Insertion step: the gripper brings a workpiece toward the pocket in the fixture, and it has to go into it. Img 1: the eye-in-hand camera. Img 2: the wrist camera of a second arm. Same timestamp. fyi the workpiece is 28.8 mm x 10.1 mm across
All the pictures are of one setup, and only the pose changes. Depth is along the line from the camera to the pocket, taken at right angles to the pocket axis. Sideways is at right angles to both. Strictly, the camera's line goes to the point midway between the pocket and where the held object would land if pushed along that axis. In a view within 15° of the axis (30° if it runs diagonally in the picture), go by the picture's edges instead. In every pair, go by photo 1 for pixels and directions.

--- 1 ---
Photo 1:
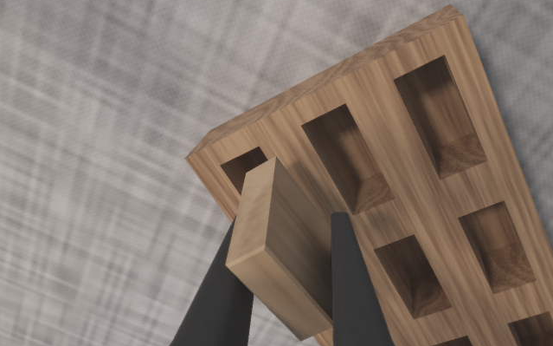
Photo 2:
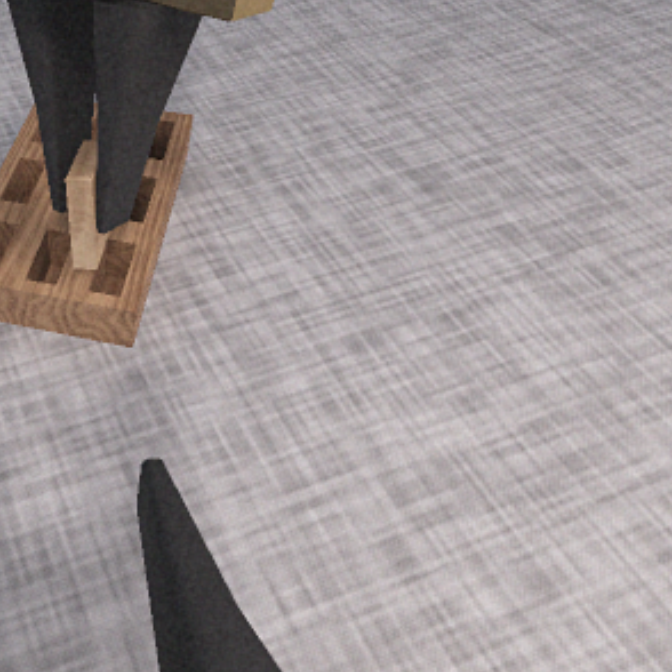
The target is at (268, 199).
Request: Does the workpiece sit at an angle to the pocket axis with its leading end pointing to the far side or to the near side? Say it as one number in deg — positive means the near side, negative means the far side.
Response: 1
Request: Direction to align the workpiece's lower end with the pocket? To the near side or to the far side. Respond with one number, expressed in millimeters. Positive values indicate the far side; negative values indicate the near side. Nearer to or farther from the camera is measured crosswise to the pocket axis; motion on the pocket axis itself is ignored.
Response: 7.3
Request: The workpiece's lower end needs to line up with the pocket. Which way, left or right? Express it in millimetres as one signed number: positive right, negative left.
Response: -6.2
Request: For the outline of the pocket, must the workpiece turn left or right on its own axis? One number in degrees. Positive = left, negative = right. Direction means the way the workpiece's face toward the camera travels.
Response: -3
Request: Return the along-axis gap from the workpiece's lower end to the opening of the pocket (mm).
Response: 7.6 mm

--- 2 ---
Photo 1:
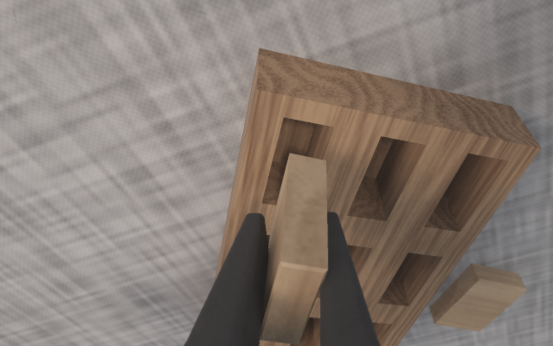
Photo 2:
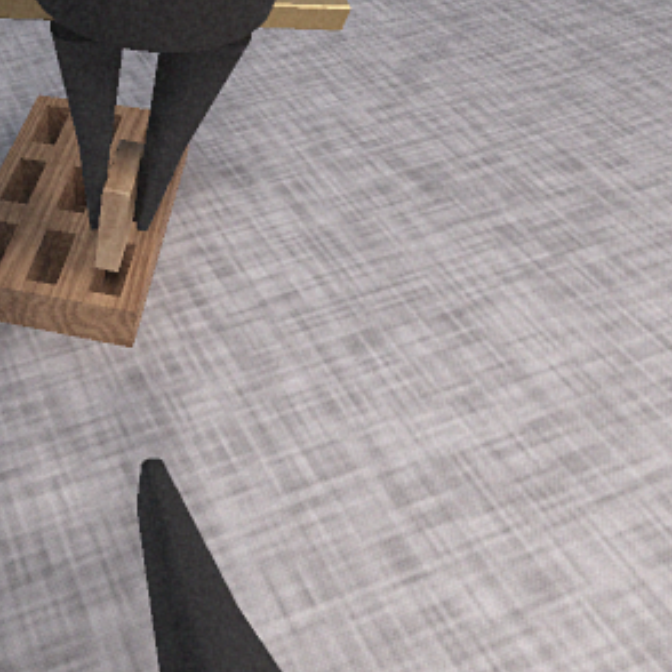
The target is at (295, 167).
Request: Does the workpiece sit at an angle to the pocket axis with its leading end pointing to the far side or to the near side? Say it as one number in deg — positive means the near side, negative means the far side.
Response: -3
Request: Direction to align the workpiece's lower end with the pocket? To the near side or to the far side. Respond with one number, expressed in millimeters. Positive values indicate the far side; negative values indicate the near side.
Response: -2.8
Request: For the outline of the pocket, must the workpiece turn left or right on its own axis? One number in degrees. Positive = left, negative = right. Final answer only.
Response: -1
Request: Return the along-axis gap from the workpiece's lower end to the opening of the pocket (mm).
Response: 9.1 mm

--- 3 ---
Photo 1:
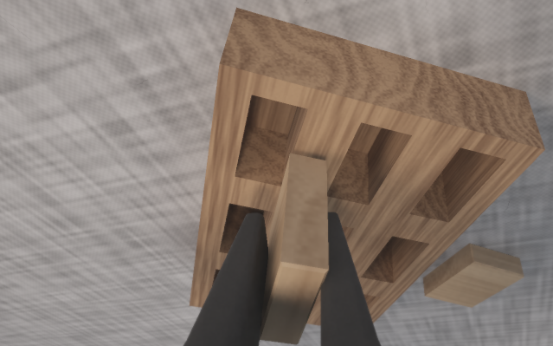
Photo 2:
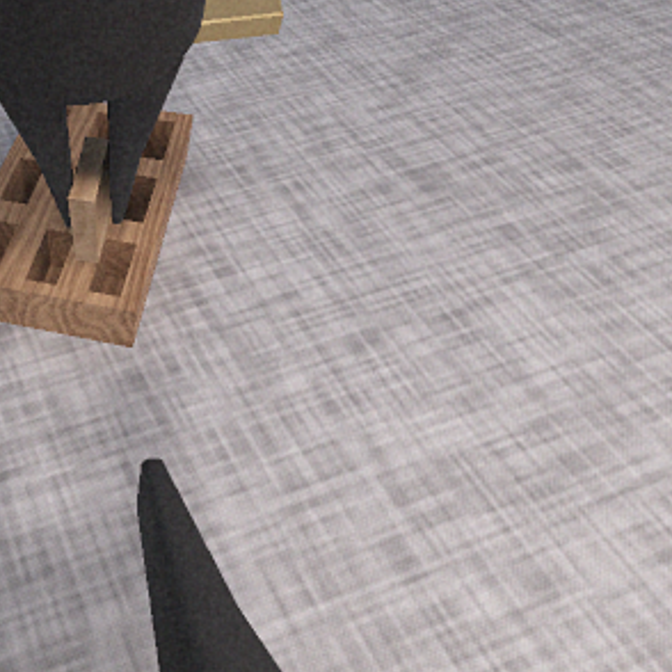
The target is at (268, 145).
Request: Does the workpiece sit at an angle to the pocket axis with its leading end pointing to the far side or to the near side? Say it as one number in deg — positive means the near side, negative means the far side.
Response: -12
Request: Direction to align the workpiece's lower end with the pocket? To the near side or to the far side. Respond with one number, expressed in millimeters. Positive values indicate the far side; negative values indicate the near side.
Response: -11.1
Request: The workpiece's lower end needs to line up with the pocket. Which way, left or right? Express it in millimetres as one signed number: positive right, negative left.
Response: -9.9
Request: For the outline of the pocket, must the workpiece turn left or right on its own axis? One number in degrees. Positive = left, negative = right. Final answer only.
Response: -1
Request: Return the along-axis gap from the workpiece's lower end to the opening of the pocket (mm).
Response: 7.2 mm

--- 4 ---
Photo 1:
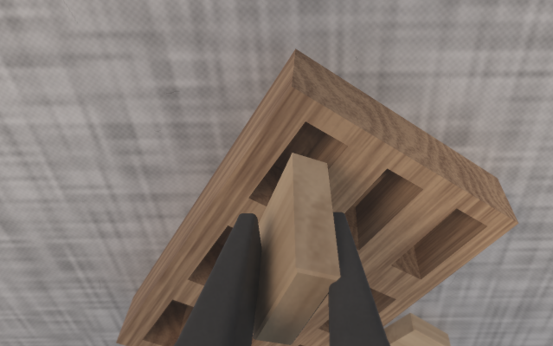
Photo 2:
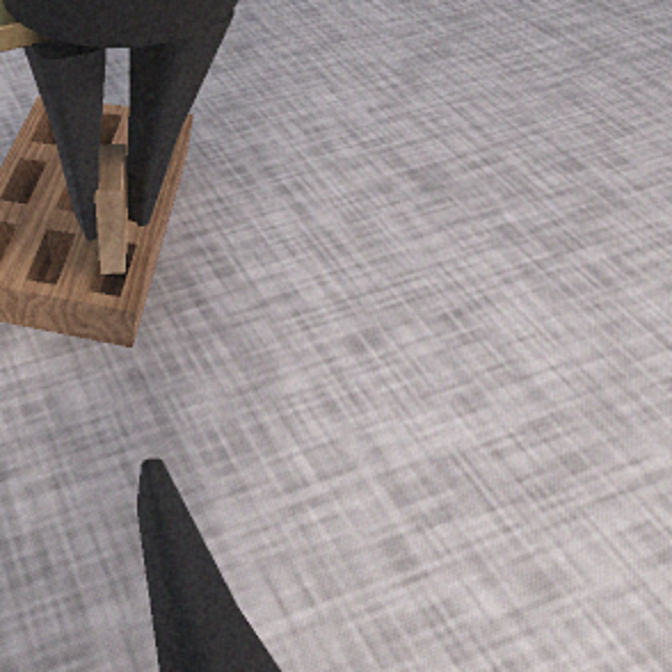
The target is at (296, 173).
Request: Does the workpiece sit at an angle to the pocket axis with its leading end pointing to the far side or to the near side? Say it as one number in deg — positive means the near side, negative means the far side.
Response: 2
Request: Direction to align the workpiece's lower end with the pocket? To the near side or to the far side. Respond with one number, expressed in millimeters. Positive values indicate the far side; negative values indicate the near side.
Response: -2.0
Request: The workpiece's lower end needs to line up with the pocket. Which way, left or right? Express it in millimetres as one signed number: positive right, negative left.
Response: 1.1
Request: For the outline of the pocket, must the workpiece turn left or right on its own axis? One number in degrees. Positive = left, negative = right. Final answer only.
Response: -11
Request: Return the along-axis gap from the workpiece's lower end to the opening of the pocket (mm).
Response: 7.1 mm

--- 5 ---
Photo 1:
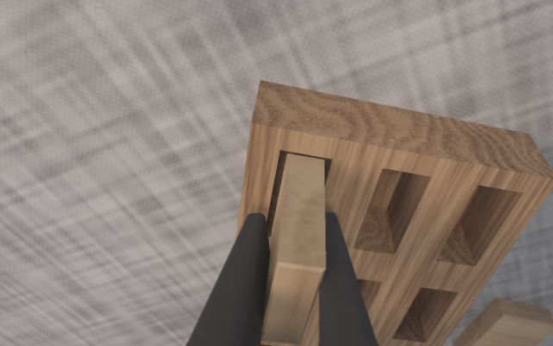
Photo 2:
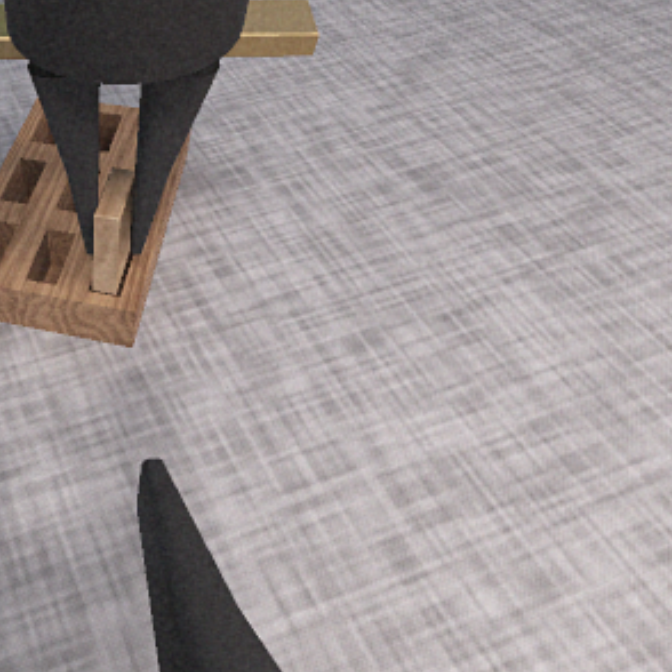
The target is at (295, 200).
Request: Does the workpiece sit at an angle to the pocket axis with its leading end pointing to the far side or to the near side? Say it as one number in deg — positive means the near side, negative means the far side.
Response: 0
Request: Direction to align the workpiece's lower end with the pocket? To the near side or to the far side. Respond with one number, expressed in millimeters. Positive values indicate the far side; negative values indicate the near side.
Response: 2.1
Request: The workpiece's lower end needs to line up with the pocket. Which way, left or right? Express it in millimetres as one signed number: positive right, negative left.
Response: -0.1
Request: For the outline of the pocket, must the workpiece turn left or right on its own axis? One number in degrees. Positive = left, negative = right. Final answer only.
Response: 0
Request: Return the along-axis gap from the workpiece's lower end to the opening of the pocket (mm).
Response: 0.2 mm
